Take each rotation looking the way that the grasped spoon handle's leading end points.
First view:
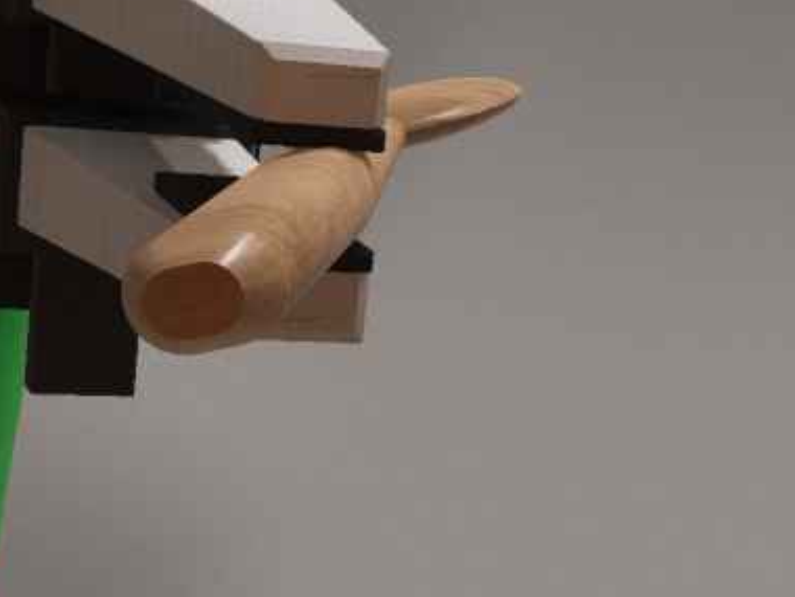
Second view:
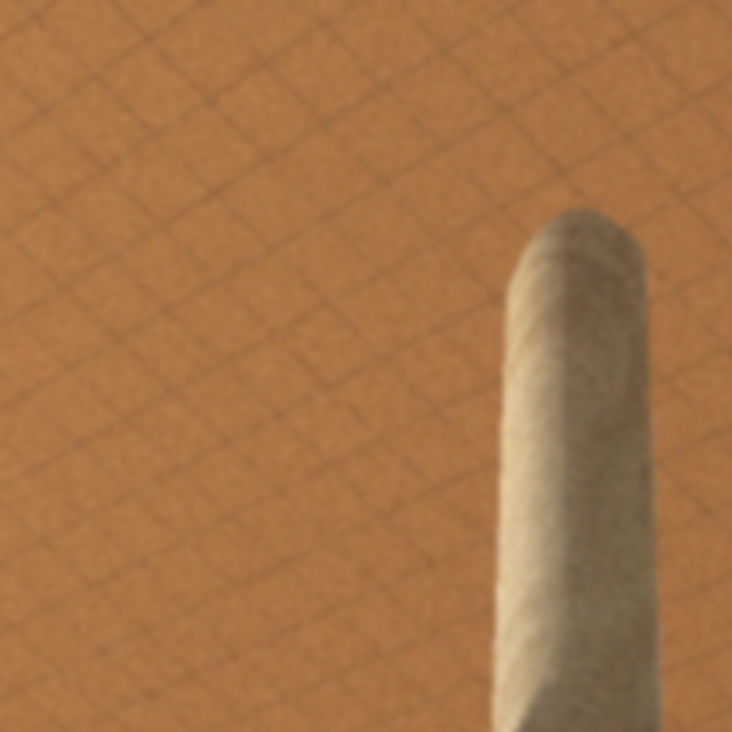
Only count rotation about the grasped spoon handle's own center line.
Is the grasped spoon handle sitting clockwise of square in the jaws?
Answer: Yes
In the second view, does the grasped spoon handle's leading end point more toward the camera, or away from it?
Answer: Away
